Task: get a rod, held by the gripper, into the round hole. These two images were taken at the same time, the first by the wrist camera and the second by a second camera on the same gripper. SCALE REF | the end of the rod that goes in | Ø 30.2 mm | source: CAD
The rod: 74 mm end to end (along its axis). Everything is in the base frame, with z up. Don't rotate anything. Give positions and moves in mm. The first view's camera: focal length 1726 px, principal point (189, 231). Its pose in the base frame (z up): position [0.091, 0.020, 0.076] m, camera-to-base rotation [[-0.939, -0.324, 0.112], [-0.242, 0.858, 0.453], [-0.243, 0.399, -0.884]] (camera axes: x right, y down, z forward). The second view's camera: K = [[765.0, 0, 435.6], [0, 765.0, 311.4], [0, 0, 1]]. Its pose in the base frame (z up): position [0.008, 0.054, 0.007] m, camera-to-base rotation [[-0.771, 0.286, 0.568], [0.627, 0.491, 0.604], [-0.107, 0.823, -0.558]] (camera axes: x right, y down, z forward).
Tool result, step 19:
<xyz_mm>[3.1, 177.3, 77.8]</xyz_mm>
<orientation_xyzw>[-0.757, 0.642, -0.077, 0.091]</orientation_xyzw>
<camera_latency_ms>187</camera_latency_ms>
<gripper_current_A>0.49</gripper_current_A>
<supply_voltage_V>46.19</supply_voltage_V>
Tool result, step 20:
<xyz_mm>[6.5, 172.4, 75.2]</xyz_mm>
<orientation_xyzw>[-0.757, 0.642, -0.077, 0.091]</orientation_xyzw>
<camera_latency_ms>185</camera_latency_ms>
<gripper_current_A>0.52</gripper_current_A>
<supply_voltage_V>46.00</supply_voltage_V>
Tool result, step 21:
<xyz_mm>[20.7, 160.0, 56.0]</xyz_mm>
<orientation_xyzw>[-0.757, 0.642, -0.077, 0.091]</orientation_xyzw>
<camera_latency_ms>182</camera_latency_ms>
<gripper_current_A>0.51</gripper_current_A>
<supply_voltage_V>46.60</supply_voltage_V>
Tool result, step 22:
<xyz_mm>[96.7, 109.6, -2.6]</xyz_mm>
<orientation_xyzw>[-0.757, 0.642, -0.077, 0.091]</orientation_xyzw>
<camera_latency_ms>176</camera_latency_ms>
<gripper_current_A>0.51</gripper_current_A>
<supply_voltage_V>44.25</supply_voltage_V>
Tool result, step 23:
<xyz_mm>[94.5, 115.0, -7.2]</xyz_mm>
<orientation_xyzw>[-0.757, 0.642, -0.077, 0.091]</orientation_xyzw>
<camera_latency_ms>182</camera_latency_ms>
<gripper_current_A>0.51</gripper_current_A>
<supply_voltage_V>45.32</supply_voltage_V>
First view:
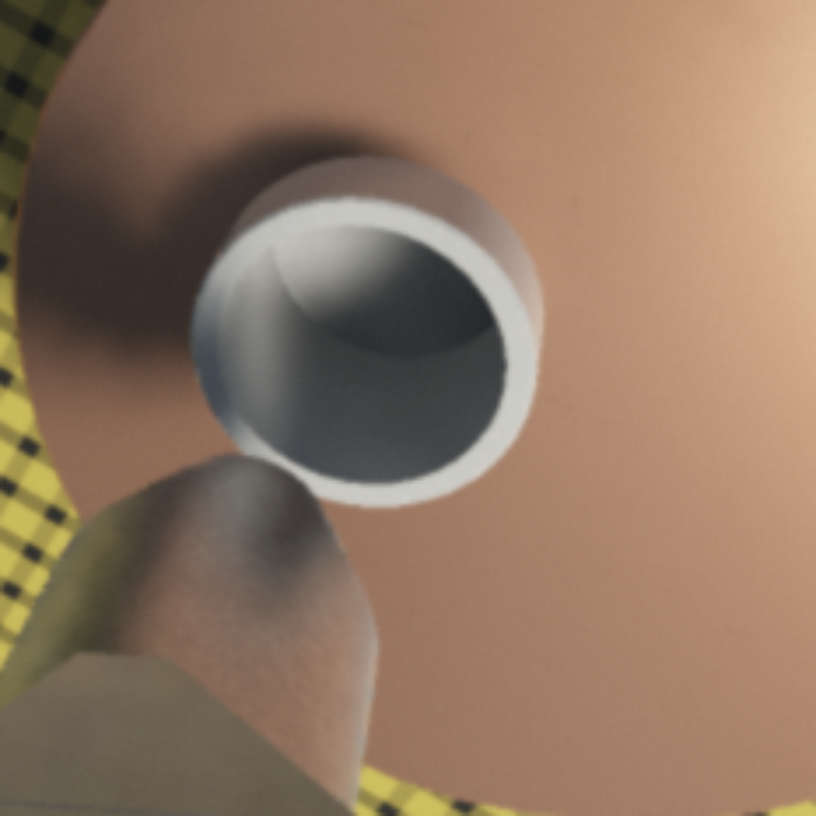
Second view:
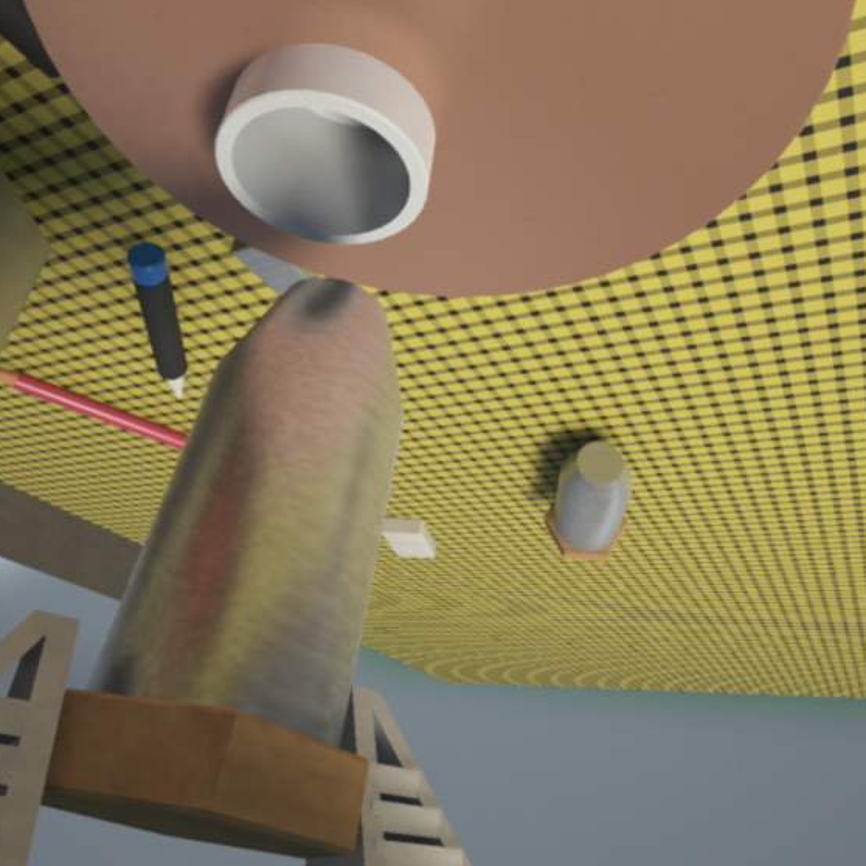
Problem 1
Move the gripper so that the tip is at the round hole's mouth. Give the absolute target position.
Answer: [89.1, 101.8, -25.5]

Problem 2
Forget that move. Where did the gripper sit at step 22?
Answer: [96.7, 109.6, -2.6]

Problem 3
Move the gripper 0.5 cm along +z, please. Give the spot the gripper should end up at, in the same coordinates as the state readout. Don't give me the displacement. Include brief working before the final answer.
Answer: Now at [94.5, 115.0, -7.2]
Move by [0.0, 0.0, 5.0]
x: 94.5 + 0.0 = 94.5
y: 115.0 + 0.0 = 115.0
z: -7.2 + 5.0 = -2.2
Final answer: [94.5, 115.0, -2.2]
